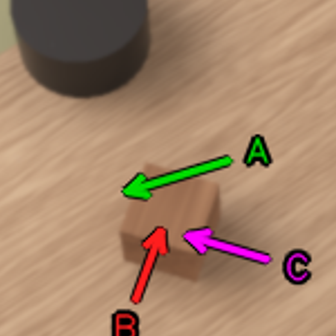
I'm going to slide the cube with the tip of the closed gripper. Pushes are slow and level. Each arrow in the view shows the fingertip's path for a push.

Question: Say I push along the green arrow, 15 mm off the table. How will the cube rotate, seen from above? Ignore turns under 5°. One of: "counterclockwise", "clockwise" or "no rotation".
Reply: counterclockwise
